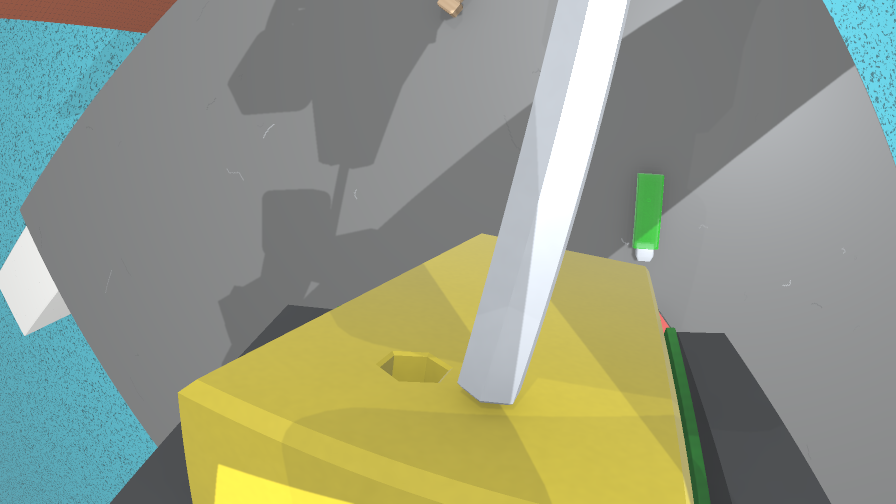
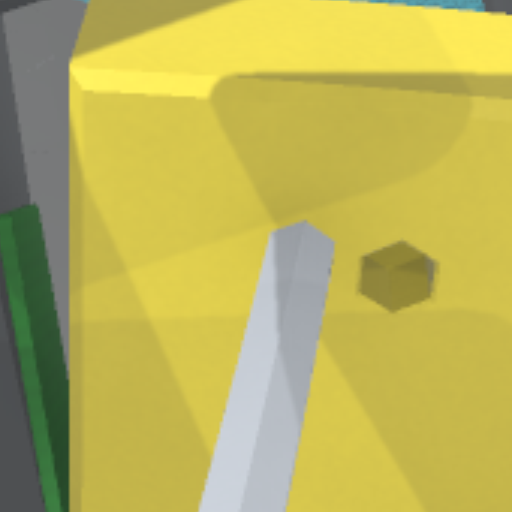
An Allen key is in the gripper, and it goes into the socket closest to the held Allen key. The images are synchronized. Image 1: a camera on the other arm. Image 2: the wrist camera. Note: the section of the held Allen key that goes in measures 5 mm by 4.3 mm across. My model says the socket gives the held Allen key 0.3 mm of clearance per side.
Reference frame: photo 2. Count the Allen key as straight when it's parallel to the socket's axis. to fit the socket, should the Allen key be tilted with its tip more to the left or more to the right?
left
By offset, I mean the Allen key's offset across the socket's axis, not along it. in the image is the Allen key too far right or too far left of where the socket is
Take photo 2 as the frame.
too far left
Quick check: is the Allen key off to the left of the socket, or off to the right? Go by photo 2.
It's off to the left.
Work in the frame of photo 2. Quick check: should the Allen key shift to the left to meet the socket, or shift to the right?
It should shift to the right.
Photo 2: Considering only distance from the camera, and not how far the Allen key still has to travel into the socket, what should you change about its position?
Move it farther from the camera
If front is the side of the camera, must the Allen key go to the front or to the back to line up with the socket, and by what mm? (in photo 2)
To the back, 3.2 mm.
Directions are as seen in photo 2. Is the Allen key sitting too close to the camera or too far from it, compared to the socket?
Too close
